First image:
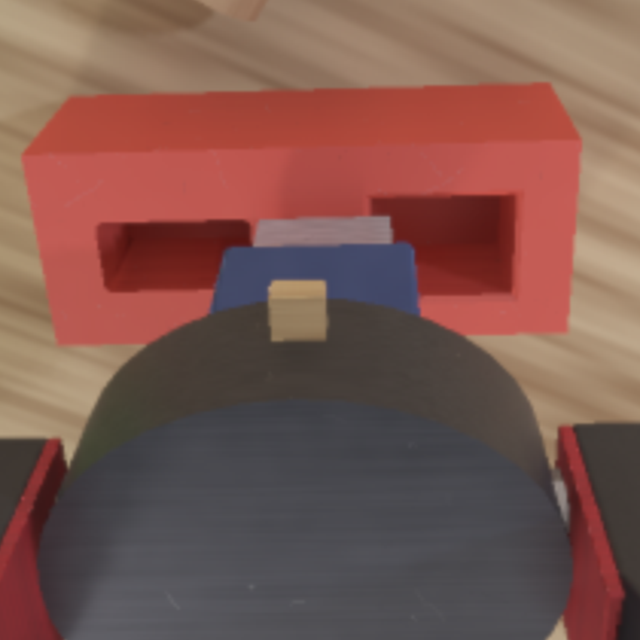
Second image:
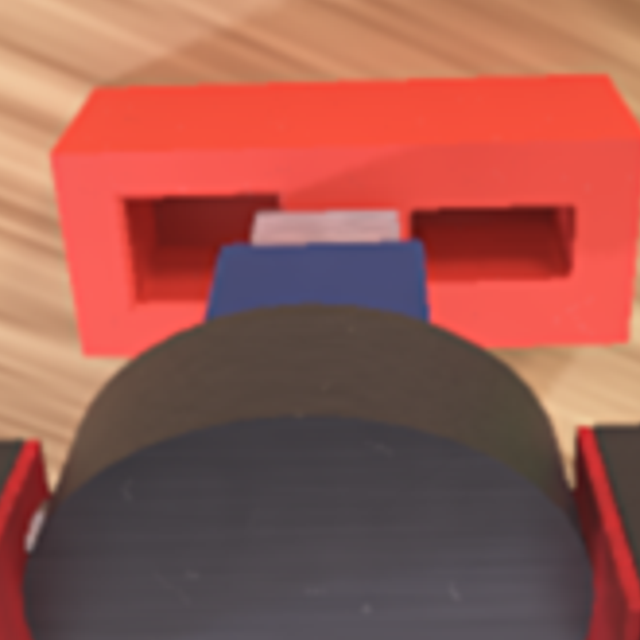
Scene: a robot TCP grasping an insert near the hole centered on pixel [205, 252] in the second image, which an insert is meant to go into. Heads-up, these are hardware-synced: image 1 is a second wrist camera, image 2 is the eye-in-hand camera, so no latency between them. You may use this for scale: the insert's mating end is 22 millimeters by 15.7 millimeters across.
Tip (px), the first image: [326, 258]
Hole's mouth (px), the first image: [443, 249]
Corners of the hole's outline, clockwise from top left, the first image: [369, 200], [517, 196], [513, 296], [372, 300]
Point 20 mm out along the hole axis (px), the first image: [451, 299]
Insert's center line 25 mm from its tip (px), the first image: [322, 324]
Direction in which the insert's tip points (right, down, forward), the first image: [0.00, -0.51, 0.86]
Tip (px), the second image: [329, 255]
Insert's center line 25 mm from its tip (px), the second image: [325, 327]
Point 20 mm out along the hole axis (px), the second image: [190, 307]
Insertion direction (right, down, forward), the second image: [0.00, -0.51, 0.86]
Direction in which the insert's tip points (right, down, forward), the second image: [0.00, -0.51, 0.86]
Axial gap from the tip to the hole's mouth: 3 mm
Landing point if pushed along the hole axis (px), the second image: [330, 248]
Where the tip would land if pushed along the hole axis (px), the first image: [327, 252]

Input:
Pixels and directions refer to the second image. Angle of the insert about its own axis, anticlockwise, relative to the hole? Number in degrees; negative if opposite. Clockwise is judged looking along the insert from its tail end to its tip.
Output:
0.0

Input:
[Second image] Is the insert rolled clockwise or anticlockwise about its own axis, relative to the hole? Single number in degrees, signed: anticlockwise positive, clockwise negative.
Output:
0.0

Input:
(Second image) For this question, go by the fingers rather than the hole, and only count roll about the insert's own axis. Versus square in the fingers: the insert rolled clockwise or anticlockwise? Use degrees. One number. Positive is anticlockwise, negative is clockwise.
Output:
0.0

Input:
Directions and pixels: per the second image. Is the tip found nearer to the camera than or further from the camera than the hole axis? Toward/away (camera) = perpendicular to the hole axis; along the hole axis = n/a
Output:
Nearer

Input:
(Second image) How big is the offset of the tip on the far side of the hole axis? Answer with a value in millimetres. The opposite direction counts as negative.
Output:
-5

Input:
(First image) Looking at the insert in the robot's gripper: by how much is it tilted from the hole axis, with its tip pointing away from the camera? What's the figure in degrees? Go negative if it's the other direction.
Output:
0.0
